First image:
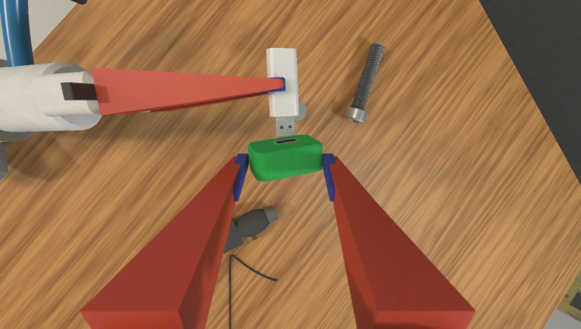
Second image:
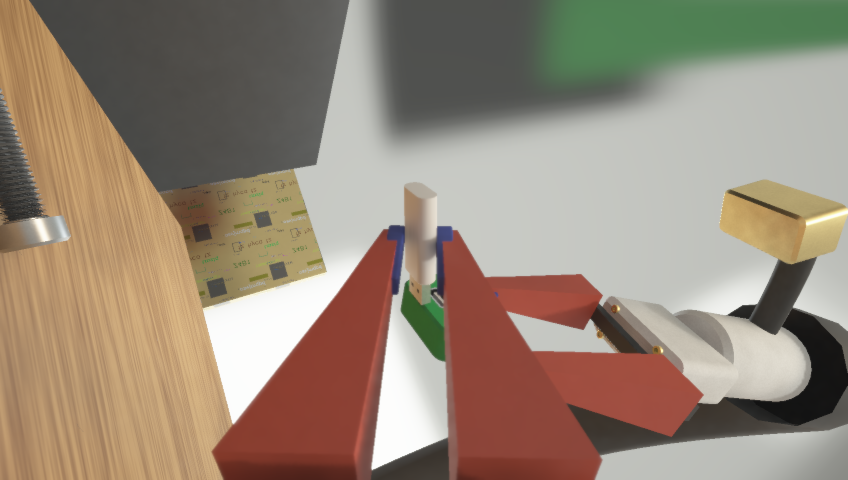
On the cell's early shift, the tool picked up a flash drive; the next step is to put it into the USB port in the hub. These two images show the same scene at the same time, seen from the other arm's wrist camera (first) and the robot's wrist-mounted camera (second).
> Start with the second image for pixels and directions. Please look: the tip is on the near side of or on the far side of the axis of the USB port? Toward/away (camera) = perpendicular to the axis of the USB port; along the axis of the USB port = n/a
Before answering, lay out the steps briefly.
The second image: tip at [419, 296], USB port at [439, 297]
The first image: tip at [285, 135], USB port at [286, 141]
Let g be the gap along the axis, d the offset away from the second image's camera, and s the offset to the right in the second image
s ≈ -8.5 mm
In the second image it looks -1.5 mm out along the axis: 0.81 g + 0.58 d + 0.02 s = -1.5
In the first image it looks -0.5 mm across the axis (right is positive): 0.95 d - 0.33 s = -0.5
Solving: g = 0.8 mm, d = -3.5 mm
=> near side

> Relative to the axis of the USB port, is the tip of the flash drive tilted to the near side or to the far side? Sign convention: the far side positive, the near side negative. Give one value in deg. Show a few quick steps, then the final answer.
Tip at [419, 296]
50 mm back along its center line: [420, 191]
If it were straight, that would be at [439, 191]
The difference has a component of 1.8 px to the near side
At about 0.93 px/mm, that's 1.8 / 0.93 = 1.9 mm
Its rear end leans asin(1.9 / 50) = 2° that way, so its tip points to the far side
=> 2

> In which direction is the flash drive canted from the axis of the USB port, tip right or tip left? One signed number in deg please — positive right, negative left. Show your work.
Tip at [419, 296]
50 mm back along its center line: [420, 191]
If it were straight, that would be at [439, 191]
The difference has a component of 19.3 px left
At about 2.62 px/mm, that's 19.3 / 2.62 = 7.4 mm
Its rear end leans asin(7.4 / 50) = 9° that way, so its tip points right
=> 9

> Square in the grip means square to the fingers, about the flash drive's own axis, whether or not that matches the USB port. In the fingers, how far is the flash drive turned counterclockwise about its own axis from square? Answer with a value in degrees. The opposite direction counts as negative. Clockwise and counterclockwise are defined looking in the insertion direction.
28

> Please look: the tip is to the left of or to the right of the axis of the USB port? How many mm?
left, 8.5 mm

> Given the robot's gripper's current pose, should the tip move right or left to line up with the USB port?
right
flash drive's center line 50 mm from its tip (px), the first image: [281, 50]
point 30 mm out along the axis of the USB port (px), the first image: [283, 88]
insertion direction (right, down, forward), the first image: [0.05, 0.93, 0.37]
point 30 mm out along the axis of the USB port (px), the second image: [451, 239]
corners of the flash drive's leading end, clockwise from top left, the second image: [409, 290], [418, 288], [430, 302], [421, 305]
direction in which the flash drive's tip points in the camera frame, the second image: [-0.01, 0.87, 0.49]
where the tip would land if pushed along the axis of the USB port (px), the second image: [419, 297]
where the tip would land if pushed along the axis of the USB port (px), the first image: [285, 137]
